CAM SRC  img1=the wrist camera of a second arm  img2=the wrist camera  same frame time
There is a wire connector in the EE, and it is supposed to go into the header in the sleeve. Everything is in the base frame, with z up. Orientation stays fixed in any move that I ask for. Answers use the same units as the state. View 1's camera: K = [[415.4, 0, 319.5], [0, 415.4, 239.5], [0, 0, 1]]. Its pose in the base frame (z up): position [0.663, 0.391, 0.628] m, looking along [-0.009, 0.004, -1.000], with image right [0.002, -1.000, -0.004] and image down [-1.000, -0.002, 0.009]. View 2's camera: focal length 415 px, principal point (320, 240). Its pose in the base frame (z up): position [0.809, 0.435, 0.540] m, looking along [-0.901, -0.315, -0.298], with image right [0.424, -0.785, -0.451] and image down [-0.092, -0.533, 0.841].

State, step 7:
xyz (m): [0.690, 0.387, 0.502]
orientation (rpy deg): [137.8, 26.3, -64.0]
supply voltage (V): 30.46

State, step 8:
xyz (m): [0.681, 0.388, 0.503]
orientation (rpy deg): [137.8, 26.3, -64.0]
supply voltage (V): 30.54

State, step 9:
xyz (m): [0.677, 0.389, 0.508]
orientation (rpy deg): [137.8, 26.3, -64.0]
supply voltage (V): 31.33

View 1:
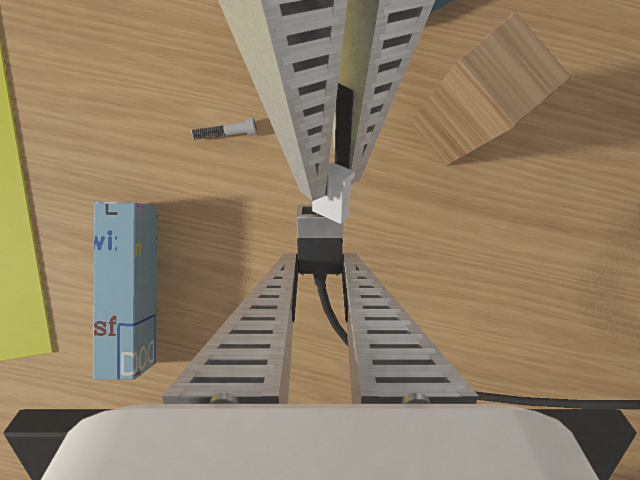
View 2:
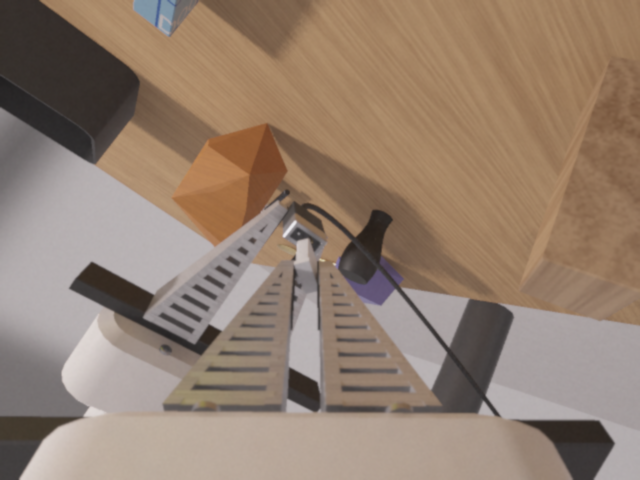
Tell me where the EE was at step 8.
[0.681, 0.388, 0.503]

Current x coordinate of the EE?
0.677

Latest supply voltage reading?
31.33 V
